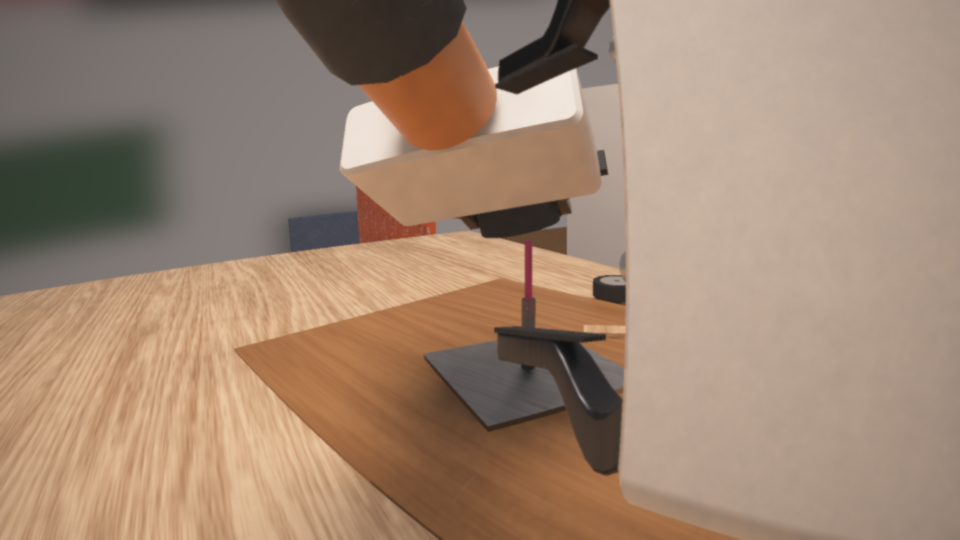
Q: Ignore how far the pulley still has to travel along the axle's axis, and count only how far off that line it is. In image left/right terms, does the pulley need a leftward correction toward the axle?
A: No
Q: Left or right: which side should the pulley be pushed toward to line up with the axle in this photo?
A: right
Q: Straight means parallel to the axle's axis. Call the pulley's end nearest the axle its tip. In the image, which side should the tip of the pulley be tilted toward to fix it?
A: Left
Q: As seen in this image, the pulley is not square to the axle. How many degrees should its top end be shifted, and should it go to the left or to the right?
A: 11.6 degrees, to the right
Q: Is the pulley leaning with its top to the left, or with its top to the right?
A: Top to the left
